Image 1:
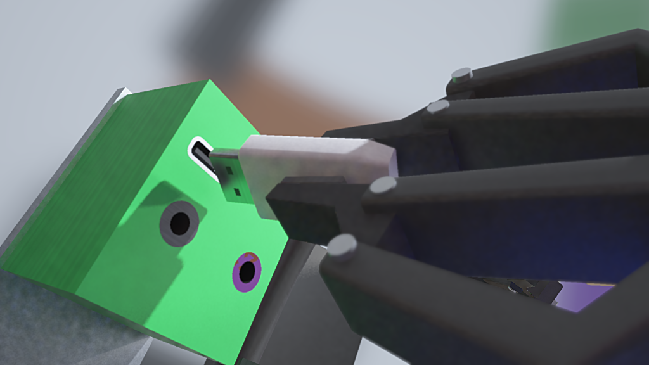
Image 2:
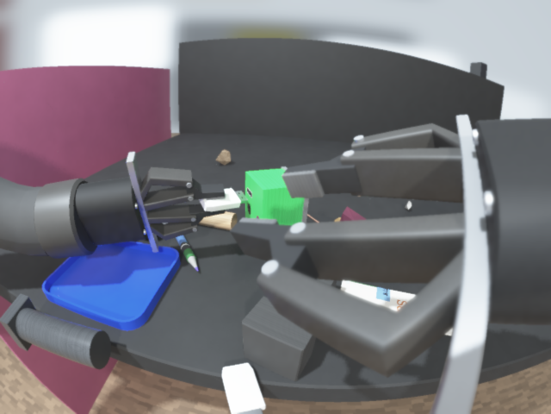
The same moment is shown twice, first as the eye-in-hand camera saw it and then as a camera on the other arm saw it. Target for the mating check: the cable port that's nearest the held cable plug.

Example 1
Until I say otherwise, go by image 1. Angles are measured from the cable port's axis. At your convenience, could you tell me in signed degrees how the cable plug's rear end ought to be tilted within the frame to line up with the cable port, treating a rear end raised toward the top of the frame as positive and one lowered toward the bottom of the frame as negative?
+4°
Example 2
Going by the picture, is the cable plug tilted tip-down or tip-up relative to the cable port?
tip-up
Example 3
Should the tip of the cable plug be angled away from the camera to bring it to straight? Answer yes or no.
yes
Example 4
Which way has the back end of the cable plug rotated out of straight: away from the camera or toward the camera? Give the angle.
Away from the camera, 15°
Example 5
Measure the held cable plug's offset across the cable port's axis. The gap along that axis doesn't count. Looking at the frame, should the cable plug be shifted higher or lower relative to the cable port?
Higher
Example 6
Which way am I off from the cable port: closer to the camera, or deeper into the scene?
Closer to the camera.
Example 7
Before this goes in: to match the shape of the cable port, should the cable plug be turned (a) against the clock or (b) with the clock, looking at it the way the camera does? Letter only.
a
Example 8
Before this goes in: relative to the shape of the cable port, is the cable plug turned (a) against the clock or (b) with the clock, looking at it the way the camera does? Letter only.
b
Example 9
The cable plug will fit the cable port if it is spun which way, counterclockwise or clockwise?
counterclockwise
